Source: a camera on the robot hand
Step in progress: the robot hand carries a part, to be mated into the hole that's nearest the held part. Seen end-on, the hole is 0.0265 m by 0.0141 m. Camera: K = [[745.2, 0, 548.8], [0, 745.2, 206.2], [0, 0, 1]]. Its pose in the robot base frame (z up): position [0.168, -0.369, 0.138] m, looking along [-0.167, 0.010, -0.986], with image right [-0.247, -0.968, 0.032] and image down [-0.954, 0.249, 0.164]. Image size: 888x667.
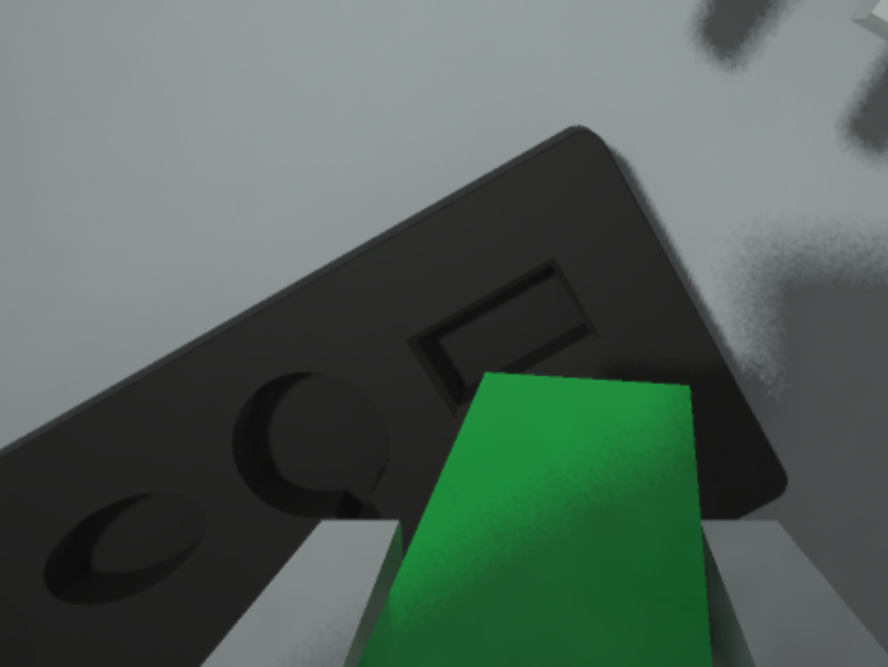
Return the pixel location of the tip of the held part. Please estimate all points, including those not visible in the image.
(585, 415)

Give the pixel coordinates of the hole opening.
(503, 339)

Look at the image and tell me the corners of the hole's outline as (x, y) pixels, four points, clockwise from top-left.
(415, 342), (551, 266), (592, 336), (457, 410)

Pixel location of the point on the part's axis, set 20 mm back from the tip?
(564, 545)

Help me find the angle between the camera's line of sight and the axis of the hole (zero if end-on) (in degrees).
20

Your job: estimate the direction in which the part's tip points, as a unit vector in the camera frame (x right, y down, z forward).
[0.14, -0.29, 0.95]

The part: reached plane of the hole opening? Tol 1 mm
No

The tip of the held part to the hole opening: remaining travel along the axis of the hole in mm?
43.8 mm

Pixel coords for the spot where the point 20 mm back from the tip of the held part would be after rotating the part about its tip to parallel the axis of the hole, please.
(604, 519)

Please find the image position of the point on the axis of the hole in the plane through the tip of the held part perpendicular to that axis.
(492, 472)

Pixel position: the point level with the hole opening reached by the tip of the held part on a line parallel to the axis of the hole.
(565, 301)

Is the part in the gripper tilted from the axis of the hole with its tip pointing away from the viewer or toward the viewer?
Toward

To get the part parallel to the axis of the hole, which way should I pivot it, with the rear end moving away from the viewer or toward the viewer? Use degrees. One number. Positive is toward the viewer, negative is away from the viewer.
7

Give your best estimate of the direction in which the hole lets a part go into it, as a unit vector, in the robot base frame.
[0.00, 0.00, -1.00]

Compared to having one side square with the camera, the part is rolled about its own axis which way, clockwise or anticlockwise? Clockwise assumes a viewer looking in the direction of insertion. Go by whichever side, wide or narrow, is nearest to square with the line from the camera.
Anticlockwise

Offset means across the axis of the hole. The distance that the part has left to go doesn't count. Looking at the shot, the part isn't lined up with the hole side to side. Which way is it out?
Right

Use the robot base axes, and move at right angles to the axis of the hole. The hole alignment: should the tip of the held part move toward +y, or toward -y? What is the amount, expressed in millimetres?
11.7 mm +y

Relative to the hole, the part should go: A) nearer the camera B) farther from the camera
B

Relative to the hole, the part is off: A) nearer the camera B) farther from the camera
A

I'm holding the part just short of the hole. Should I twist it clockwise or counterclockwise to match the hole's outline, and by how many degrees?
Counterclockwise, 29 degrees.

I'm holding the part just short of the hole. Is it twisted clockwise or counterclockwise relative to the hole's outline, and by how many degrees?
Clockwise, 29 degrees.

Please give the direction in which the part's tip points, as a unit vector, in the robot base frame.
[0.08, -0.19, -0.98]

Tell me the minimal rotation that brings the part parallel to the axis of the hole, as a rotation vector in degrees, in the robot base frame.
[11, 5, 0]

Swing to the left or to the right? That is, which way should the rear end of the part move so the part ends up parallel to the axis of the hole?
Right

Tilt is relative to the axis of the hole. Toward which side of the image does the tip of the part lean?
Right

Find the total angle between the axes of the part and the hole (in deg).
12
